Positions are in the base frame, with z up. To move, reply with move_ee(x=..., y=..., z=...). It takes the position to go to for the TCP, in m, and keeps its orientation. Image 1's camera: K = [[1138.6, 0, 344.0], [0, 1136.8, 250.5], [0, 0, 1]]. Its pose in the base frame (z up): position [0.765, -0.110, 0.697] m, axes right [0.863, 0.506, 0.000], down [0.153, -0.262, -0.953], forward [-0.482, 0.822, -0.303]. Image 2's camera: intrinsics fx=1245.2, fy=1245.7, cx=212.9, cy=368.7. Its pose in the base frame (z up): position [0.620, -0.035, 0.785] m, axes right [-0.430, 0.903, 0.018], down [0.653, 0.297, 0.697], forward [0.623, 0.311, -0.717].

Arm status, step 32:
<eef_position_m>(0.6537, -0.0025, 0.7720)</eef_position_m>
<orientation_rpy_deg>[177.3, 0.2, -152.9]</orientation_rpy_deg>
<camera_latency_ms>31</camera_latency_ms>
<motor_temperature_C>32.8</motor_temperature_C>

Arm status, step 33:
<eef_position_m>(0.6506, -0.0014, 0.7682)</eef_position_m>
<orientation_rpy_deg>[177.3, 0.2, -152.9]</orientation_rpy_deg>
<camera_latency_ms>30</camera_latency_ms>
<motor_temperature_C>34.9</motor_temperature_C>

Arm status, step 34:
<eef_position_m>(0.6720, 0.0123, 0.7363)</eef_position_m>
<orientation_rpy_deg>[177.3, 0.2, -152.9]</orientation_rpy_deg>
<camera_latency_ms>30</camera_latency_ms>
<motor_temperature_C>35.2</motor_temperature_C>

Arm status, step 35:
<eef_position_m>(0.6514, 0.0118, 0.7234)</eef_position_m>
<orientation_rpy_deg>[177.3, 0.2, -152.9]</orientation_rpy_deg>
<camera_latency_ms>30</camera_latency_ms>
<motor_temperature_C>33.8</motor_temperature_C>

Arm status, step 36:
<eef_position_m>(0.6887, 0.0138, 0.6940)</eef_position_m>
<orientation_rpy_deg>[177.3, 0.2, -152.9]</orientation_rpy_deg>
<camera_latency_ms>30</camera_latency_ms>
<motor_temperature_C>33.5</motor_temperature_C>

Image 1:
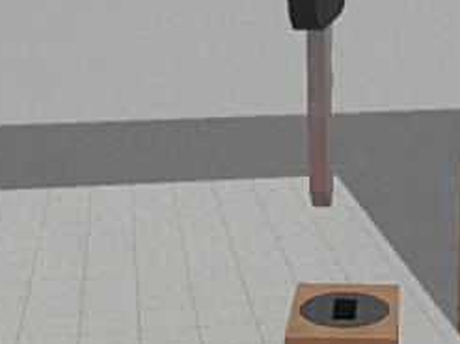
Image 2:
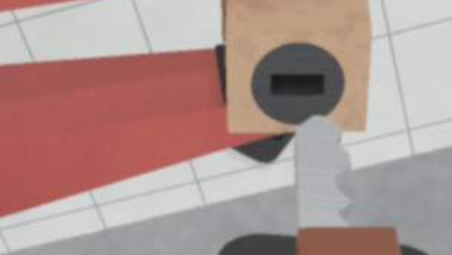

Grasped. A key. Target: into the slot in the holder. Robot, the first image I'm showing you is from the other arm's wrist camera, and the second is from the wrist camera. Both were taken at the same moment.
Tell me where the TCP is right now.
(0.6887, 0.0138, 0.6940)
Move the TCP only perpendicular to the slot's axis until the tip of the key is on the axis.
move_ee(x=0.6925, y=0.0130, z=0.6939)
